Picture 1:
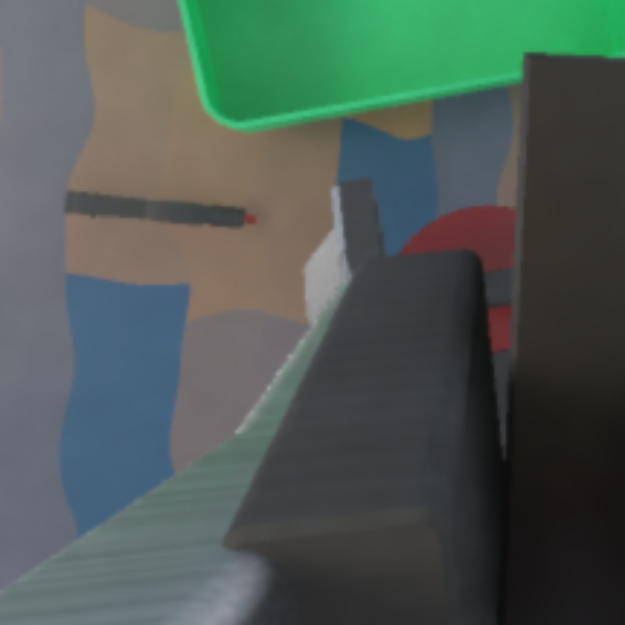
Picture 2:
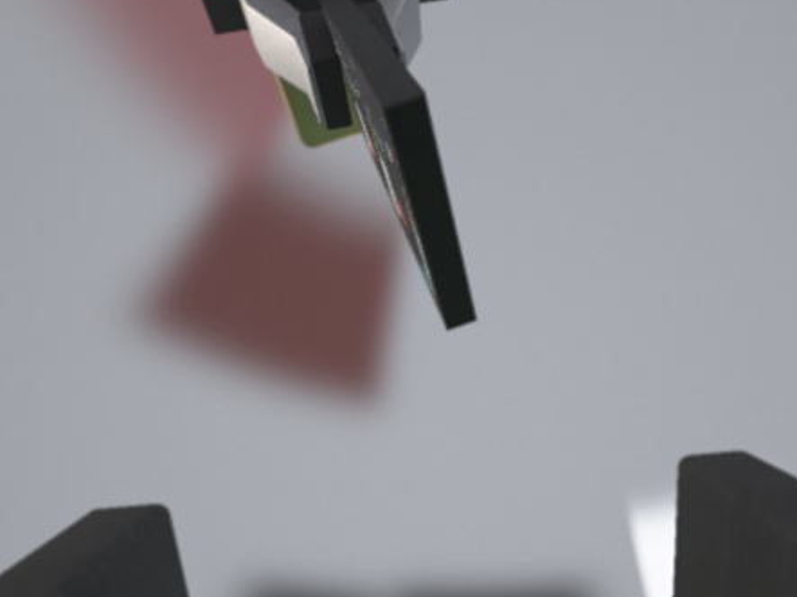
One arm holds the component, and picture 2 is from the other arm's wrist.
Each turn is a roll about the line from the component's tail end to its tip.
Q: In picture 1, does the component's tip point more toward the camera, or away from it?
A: away

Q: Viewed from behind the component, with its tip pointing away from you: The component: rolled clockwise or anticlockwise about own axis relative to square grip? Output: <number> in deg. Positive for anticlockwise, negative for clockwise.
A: -7
